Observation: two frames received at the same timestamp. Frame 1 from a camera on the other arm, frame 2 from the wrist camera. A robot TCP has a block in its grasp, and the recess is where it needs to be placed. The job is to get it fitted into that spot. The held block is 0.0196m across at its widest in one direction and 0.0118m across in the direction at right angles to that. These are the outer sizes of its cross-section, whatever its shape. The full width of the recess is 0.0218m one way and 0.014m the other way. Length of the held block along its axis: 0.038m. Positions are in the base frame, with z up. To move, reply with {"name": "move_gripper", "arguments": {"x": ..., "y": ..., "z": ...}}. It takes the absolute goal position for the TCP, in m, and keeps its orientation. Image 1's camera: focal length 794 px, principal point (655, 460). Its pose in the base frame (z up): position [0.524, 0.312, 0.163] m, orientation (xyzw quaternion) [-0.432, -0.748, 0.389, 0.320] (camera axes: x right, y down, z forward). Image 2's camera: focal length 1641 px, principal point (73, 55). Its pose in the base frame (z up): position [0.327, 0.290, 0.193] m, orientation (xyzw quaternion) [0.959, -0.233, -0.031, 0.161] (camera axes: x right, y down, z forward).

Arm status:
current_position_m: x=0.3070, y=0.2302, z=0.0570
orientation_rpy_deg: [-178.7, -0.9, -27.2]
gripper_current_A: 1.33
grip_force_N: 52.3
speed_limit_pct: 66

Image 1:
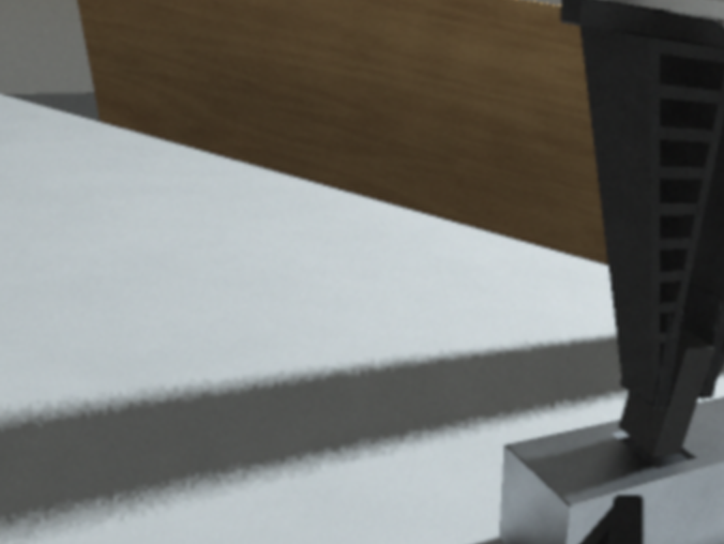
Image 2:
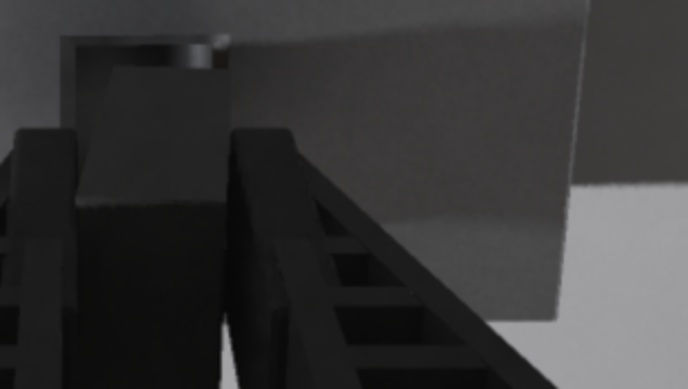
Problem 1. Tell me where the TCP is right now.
x=0.3070, y=0.2302, z=0.0570

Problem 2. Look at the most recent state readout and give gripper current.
1.33 A
